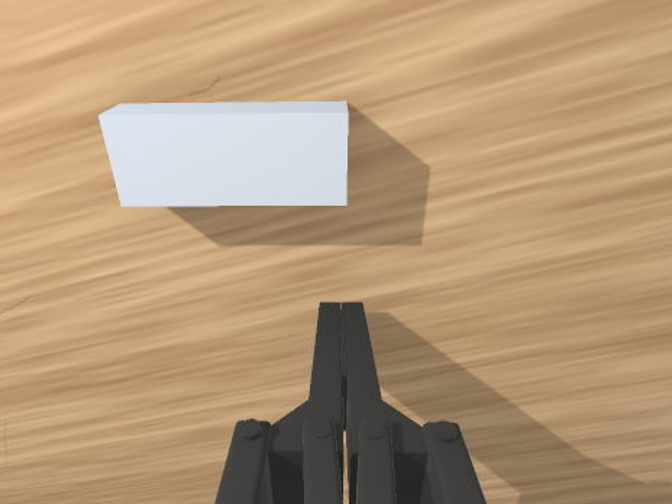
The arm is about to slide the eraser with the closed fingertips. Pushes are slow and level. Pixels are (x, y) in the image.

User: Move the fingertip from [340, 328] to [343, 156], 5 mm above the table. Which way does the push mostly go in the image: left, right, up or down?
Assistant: up

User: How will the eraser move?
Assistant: It slides, and turns counterclockwise by about 30° (seen from above).
